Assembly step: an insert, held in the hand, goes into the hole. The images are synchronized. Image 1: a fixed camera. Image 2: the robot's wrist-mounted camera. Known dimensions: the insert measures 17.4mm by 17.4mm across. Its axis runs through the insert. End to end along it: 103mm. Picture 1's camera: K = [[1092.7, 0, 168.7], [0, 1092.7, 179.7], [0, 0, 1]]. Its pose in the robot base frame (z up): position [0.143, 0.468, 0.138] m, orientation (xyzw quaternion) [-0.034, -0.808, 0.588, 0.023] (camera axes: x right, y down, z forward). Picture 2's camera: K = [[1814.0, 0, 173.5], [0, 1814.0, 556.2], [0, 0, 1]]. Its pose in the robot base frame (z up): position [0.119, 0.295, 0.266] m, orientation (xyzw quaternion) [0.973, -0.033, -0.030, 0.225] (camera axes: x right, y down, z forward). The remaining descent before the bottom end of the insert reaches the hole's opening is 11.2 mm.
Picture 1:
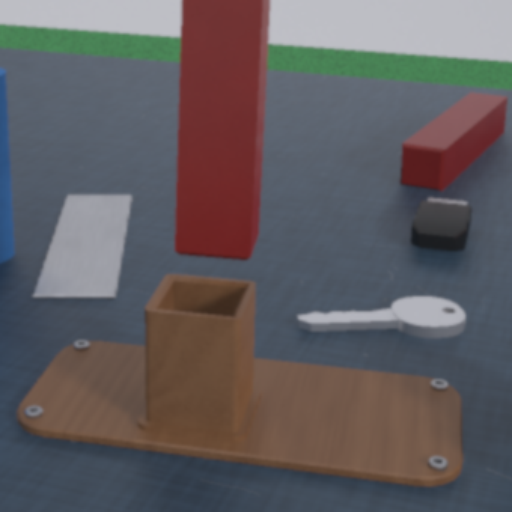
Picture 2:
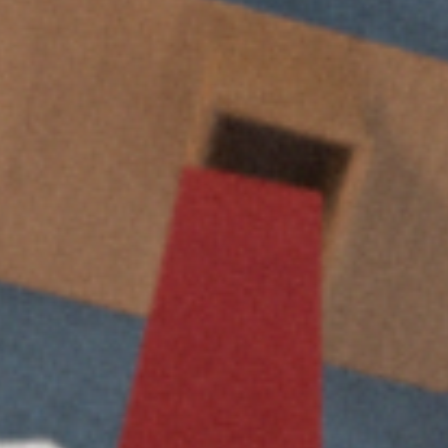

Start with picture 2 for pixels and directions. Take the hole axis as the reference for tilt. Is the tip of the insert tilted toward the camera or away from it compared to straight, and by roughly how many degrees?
Toward the camera, 3°

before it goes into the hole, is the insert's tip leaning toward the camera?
yes

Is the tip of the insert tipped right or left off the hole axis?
right

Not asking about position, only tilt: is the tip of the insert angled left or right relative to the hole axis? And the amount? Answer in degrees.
right, 2 deg

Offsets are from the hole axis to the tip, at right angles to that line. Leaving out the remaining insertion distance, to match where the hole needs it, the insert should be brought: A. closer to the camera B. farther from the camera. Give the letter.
A

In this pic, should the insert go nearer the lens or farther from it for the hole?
Nearer

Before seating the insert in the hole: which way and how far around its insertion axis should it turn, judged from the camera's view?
clockwise 3°

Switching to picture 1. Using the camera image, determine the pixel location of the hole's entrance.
[201, 295]

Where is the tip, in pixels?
[217, 247]

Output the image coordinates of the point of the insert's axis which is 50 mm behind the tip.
[226, 34]

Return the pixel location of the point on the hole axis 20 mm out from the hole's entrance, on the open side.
[202, 215]

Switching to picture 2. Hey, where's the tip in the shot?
[238, 242]

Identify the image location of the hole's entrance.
[268, 199]

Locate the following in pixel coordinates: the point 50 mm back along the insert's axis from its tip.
[218, 404]

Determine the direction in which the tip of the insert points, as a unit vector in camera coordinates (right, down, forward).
[0.07, -0.48, 0.87]

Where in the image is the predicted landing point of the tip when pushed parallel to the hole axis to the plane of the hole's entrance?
[239, 218]

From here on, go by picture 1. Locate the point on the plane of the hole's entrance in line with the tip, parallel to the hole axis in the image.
[217, 291]

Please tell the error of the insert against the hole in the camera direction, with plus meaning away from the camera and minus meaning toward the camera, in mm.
+2.7 mm

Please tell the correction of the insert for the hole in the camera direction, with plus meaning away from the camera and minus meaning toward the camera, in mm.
-2.7 mm
